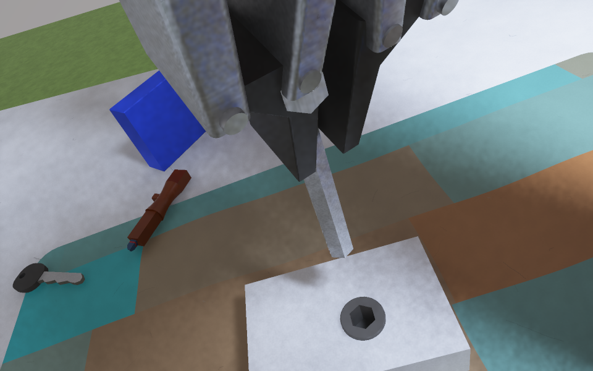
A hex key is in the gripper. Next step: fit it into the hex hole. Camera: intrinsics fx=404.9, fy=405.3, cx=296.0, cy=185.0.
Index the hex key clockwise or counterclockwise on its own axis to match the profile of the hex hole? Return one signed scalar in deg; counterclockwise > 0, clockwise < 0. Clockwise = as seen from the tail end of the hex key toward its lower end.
-7
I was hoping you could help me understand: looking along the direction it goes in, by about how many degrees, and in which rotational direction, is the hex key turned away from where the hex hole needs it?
7° counterclockwise
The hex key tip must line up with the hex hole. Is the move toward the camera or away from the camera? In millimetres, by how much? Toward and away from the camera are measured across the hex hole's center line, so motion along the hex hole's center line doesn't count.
toward, 12.7 mm
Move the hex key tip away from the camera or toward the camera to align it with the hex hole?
toward
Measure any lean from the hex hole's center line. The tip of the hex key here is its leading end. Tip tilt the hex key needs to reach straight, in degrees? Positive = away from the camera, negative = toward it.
+2°
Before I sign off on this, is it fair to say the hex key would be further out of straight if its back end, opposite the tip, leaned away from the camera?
Yes
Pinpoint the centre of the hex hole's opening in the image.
(362, 316)
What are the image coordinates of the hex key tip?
(340, 249)
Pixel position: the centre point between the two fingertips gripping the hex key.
(303, 133)
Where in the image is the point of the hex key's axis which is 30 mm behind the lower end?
(321, 190)
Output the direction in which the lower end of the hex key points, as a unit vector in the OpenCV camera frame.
[0.27, 0.71, 0.65]
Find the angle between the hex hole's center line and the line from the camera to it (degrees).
28 degrees
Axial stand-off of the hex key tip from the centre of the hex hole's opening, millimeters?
27.2 mm
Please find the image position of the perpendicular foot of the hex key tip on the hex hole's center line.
(349, 278)
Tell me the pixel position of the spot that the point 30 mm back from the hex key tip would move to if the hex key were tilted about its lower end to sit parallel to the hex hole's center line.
(322, 192)
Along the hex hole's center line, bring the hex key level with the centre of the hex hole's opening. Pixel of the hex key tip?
(353, 288)
